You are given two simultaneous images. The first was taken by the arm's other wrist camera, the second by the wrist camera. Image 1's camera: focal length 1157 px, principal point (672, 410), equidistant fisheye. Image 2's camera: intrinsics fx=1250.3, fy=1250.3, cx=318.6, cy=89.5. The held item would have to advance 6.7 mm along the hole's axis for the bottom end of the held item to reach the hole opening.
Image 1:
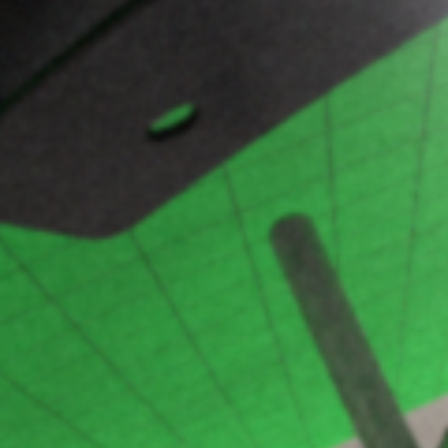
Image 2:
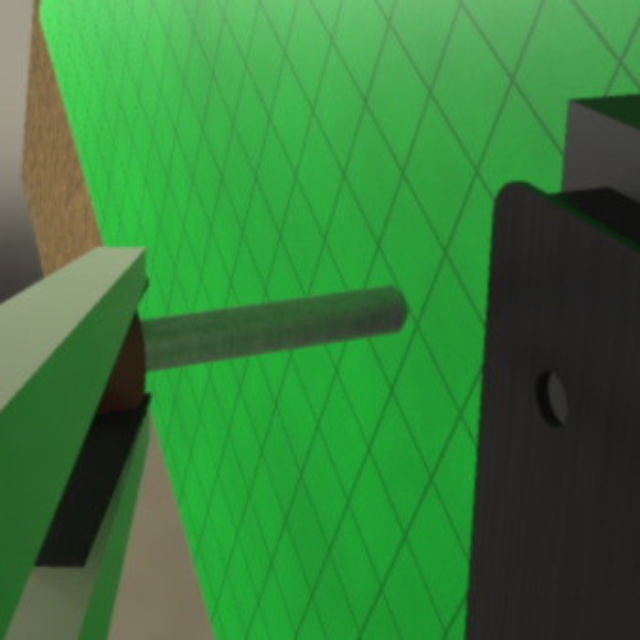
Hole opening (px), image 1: (172, 124)
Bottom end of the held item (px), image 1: (286, 220)
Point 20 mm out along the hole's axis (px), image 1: (245, 299)
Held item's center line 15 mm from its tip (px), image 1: (338, 335)
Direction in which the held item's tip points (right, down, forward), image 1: [-0.46, -0.89, 0.06]
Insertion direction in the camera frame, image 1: [-0.46, -0.89, 0.06]
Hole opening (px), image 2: (551, 399)
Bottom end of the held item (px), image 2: (401, 307)
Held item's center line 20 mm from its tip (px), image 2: (240, 331)
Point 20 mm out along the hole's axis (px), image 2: (377, 432)
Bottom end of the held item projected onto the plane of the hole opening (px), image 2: (451, 300)
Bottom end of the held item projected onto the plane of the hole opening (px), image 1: (264, 171)
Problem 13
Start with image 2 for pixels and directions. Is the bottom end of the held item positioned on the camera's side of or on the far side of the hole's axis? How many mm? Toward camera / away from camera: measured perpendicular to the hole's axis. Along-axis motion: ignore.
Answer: 18.4 mm to the far side
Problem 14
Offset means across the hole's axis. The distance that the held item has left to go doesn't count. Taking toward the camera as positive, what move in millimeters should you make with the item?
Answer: 18.4 mm
